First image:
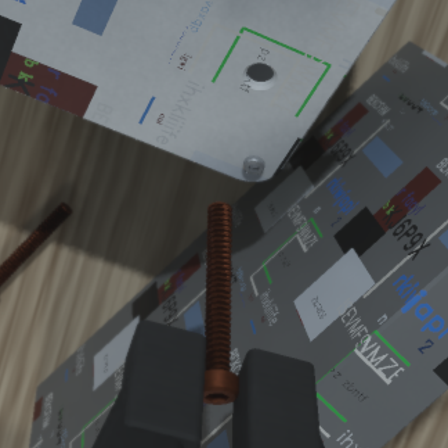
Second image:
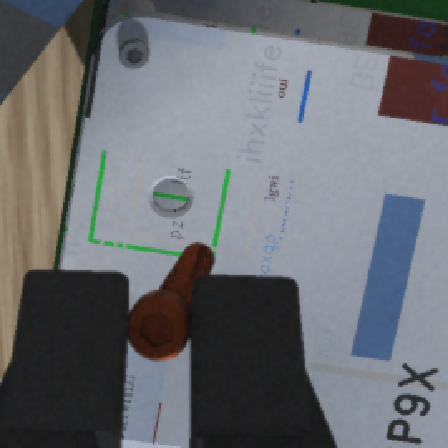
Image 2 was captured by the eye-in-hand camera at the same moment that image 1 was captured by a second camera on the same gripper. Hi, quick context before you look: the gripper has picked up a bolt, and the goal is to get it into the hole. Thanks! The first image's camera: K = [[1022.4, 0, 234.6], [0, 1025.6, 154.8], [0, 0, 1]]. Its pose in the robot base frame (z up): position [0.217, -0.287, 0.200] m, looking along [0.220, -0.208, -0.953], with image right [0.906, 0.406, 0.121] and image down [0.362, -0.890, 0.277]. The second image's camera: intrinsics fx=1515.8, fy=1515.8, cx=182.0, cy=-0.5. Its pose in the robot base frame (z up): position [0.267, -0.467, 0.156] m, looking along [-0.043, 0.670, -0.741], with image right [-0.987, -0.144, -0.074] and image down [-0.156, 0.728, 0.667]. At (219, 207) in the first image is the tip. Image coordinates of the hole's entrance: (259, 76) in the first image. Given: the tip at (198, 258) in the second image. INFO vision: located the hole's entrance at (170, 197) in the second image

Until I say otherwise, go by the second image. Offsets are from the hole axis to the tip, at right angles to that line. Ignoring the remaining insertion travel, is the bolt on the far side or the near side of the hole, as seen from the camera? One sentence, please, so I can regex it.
It is on the near side.
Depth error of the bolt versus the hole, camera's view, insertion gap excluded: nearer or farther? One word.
nearer
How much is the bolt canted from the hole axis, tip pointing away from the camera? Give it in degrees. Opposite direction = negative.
12
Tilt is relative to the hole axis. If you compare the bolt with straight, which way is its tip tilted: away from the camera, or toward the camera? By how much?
Away from the camera, 12 degrees
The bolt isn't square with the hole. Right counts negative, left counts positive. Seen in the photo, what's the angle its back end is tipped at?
8°
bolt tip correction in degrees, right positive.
-8
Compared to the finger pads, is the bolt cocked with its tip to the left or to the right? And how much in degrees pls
right, 8°
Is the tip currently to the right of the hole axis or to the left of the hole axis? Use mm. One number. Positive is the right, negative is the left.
3
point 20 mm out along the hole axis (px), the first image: (252, 150)
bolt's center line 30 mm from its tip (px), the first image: (217, 388)
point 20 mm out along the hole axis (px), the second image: (169, 259)
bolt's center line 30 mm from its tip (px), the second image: (159, 325)
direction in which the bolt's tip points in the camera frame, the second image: [0.13, -0.04, 0.99]
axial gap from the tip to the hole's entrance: 30 mm
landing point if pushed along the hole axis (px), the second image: (195, 164)
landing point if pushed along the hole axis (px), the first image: (235, 91)
